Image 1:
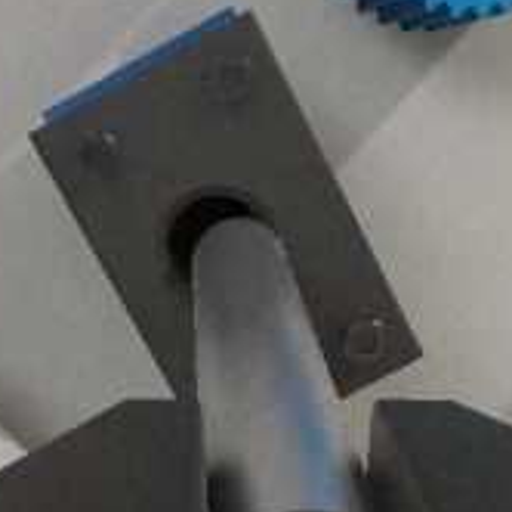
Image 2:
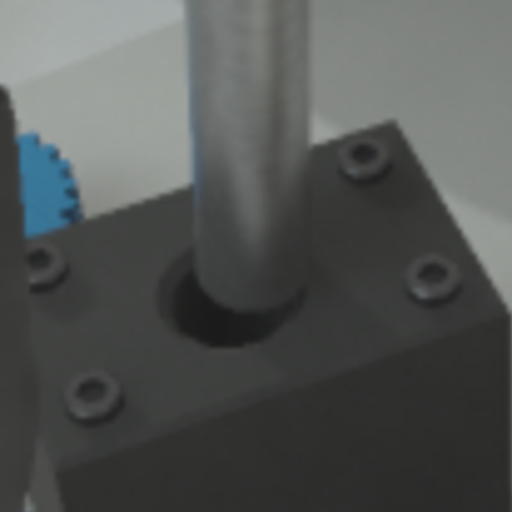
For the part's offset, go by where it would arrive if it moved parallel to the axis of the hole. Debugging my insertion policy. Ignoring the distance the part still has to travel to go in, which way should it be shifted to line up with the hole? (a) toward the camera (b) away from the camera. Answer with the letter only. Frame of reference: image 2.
a

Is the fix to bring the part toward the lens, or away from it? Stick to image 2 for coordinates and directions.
Toward the lens, 1.9 mm.

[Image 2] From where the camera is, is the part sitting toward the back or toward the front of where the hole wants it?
back

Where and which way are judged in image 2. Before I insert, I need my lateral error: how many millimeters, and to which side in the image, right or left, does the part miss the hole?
2.3 mm, right

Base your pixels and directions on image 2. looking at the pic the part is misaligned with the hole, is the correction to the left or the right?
to the left

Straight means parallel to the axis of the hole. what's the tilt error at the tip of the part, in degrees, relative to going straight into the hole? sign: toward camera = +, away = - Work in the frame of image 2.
-2°

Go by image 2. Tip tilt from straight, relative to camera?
2° away from the camera.

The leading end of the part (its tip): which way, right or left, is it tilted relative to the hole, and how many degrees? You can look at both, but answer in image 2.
Left, 4°

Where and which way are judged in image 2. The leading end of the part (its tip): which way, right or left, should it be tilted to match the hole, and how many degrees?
Right, 4°
